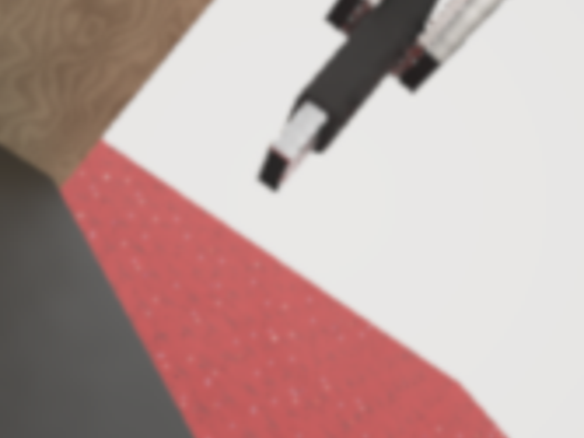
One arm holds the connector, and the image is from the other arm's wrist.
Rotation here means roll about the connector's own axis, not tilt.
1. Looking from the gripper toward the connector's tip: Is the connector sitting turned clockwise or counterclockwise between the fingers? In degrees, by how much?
clockwise, 9°
